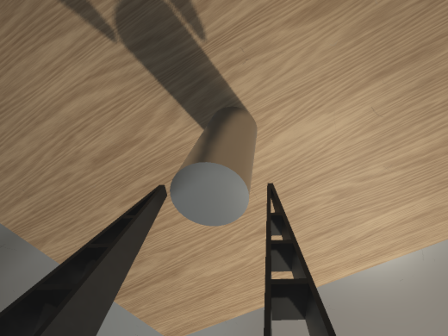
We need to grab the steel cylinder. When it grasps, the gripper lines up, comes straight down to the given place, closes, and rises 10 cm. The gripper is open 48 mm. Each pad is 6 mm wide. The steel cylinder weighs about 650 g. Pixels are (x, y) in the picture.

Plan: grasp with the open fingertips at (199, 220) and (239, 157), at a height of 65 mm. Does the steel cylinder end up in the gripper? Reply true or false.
false
